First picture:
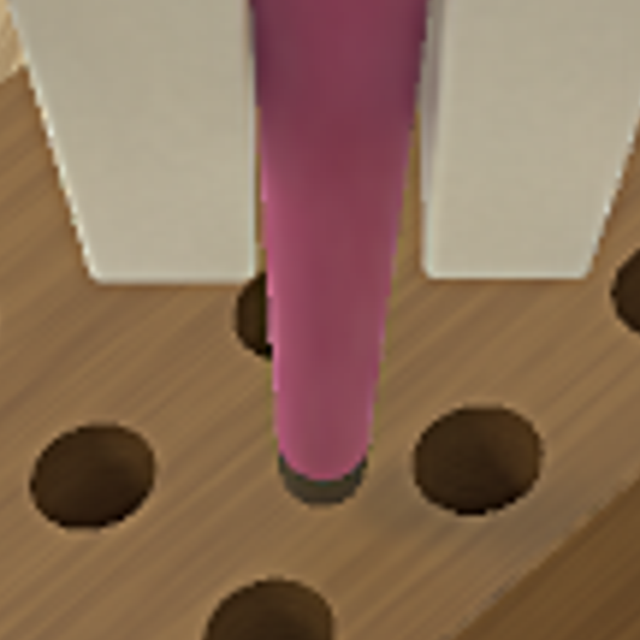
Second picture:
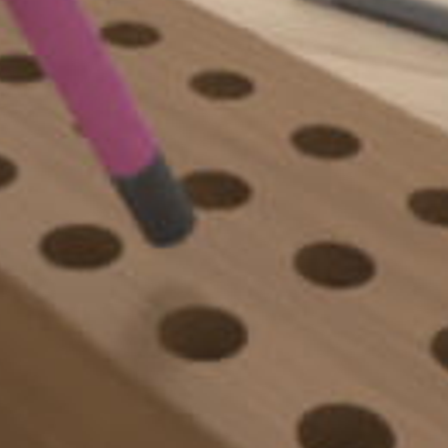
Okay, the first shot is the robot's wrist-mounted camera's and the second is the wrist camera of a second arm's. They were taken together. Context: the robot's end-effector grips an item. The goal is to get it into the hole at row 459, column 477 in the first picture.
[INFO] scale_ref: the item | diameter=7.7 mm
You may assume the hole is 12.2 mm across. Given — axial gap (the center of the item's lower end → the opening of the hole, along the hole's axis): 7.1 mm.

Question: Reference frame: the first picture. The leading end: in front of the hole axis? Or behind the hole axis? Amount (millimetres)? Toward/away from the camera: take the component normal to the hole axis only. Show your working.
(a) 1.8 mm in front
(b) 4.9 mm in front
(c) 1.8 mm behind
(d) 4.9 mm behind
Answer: The first picture: leading end at (322, 465), hole at (477, 459)
The second picture: leading end at (173, 231), hole at (202, 333)
Let g be the gap along the axis, d the offset away from the first picture's camera, and s the offset to the right in the first picture
s ≈ -13.7 mm
In the first picture it looks 2.1 mm out along the axis: 0.58 g + 0.81 d + 0.04 s = 2.1
In the second picture it looks -4.9 mm across the axis (right is positive): 0.97 d + 0.23 s = -4.9
Solving: g = 7.1 mm, d = -1.8 mm
So: a
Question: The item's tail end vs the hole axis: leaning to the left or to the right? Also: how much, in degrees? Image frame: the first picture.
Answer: right, 5°
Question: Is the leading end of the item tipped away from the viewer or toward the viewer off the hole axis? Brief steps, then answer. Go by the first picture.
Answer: If it were straight, the item would be seen about 36° from end-on
It's seen about 10° from end-on
Its tail end leans 36 - 10 = 26° toward the viewer, so its leading end points away from the viewer
So: away
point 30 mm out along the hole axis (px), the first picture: (437, 241)
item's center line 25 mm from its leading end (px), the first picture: (324, 407)
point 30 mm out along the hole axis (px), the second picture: (216, 132)
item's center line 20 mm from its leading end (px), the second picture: (112, 124)
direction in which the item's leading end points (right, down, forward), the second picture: [0.33, 0.65, 0.68]
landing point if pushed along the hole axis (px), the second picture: (171, 274)
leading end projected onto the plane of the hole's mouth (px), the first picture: (335, 510)
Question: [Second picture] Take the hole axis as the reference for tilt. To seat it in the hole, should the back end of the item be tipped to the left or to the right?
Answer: right
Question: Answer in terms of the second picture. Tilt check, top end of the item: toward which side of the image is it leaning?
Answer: Left
